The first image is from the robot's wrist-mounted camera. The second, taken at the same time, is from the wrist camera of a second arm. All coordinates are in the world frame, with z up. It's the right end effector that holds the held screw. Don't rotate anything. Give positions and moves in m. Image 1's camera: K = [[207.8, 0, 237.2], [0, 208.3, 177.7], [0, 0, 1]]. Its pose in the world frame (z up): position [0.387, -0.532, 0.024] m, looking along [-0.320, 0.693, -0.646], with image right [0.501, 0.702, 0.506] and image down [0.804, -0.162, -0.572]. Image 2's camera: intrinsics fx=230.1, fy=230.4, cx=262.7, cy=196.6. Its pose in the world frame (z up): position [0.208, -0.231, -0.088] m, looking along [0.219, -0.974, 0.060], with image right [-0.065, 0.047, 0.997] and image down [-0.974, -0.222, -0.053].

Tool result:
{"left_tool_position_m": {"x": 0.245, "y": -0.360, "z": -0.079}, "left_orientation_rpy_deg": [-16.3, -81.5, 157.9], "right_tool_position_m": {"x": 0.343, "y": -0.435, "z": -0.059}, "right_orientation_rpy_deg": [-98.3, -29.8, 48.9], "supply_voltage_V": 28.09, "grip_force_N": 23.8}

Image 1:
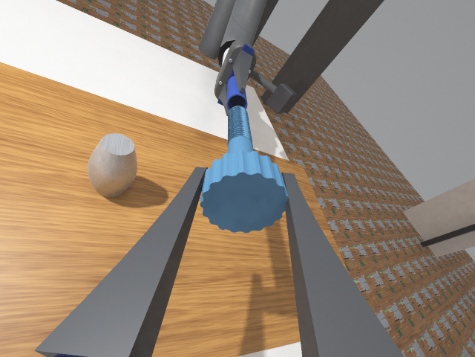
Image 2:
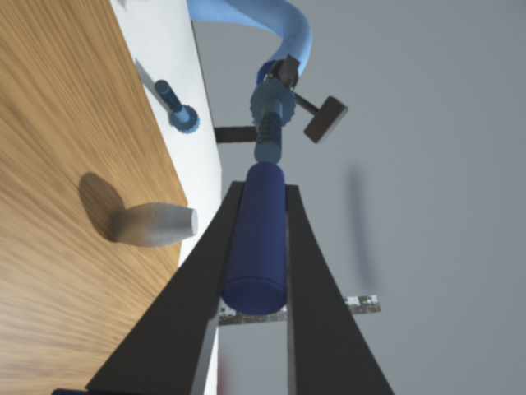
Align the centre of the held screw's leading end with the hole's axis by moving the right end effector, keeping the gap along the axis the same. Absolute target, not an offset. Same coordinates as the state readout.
{"x": 0.343, "y": -0.435, "z": -0.059}

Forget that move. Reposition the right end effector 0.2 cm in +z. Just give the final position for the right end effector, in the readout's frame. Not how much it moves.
{"x": 0.343, "y": -0.435, "z": -0.057}

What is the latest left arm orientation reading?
[-16.3, -81.5, 157.9]
